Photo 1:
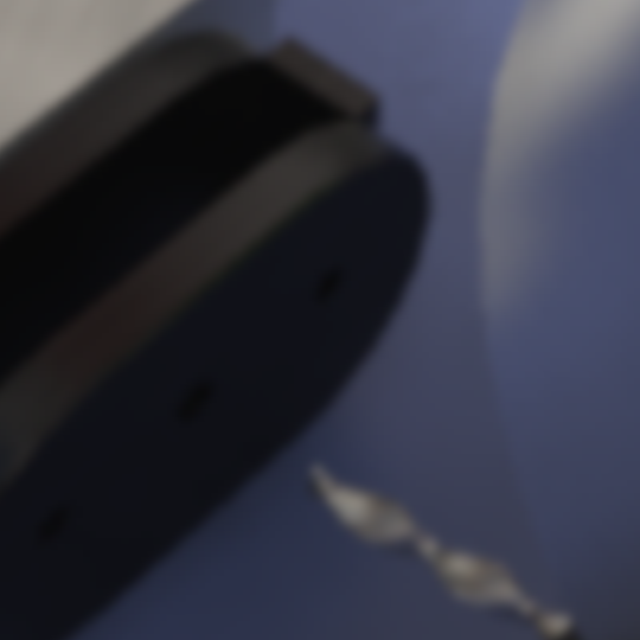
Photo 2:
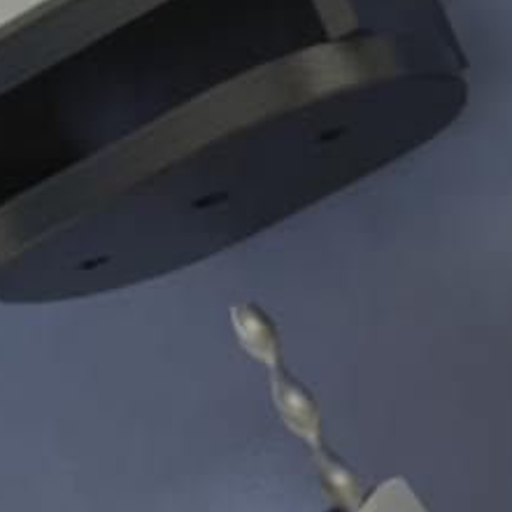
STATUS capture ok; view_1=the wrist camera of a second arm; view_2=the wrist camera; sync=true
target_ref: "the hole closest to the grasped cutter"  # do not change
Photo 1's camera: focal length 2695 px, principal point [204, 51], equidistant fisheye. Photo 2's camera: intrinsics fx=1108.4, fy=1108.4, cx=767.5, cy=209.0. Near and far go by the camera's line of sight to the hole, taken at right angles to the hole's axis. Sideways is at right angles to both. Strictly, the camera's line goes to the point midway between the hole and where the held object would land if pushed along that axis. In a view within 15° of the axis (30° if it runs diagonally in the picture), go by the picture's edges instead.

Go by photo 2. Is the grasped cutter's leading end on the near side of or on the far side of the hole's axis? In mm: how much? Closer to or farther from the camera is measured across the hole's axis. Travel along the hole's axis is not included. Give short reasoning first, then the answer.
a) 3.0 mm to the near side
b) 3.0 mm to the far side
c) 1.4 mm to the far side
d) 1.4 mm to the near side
Photo 2: leading end at [243, 306], hole at [211, 200]
Photo 1: leading end at [314, 481], hole at [195, 401]
Let g be the gap along the axis, d the offset away from photo 2's camera, and s the offset to the right in photo 2
s ≈ -1.2 mm
In photo 2 it looks 10.9 mm out along the axis: 0.96 g + 0.28 d = 10.9
In photo 1 it looks -0.6 mm across the axis (down is positive): 0.87 d - 0.5 s = -0.6
Solving: g = 11.8 mm, d = -1.4 mm
Answer: d
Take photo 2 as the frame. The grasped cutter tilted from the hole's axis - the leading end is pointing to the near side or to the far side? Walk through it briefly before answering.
If it were straight, the grasped cutter would be seen about 79° from end-on
It's seen about 75° from end-on
Its back end leans 79 - 75 = 4° to the near side, so its leading end points to the far side
Answer: far side
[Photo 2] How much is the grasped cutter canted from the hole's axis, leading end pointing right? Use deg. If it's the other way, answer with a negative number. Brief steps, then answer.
Leading end at [243, 306]
20 mm back along its center line: [339, 483]
If it were straight, that would be at [322, 492]
The difference has a component of 18.6 px right
At about 11.34 px/mm, that's 18.6 / 11.34 = 1.6 mm
Its back end leans asin(1.6 / 20) = 5° that way, so its leading end points left
Answer: -5
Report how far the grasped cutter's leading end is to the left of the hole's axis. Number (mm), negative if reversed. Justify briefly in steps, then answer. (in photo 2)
Leading end at [243, 306], hole at [211, 200]
Gap along the axis ≈ 11.7 mm
Pushed straight in, it lands at [197, 200]
Its miss has a component of 12.8 px left
Scale that way ≈ 10.97 px/mm
Offset = 12.8 / 10.97 = 1.2 mm
Answer: +1.2
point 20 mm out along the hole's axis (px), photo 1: [404, 559]
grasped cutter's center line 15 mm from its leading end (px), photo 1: [490, 589]
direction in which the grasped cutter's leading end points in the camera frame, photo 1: [-0.80, -0.44, 0.41]
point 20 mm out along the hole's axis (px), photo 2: [288, 379]
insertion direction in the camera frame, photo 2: [-0.43, -0.90, 0.09]
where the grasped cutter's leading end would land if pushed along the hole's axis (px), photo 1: [192, 389]
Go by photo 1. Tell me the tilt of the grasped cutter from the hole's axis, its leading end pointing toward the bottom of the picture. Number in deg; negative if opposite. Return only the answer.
+5
